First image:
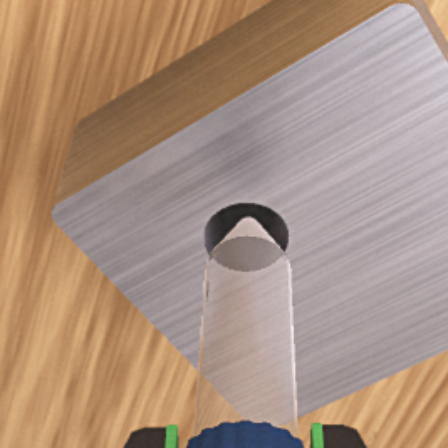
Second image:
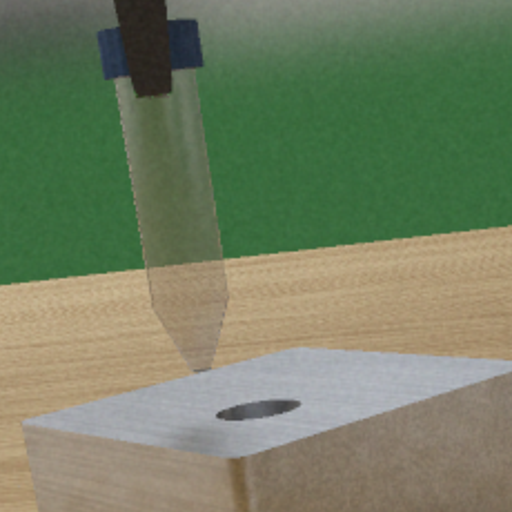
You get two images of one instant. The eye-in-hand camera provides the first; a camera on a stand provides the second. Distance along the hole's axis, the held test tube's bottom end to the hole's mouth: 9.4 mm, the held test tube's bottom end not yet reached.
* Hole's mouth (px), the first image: (246, 238)
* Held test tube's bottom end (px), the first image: (248, 225)
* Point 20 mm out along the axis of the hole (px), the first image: (247, 302)
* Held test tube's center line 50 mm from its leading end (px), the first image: (245, 429)
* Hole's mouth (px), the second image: (258, 409)
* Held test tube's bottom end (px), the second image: (201, 370)
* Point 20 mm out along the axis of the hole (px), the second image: (243, 309)
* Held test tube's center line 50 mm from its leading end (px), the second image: (160, 110)
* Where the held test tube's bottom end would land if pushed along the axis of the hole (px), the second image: (208, 417)
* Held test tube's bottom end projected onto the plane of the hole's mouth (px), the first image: (248, 197)
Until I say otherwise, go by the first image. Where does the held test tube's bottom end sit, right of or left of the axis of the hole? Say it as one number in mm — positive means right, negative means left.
+0.5
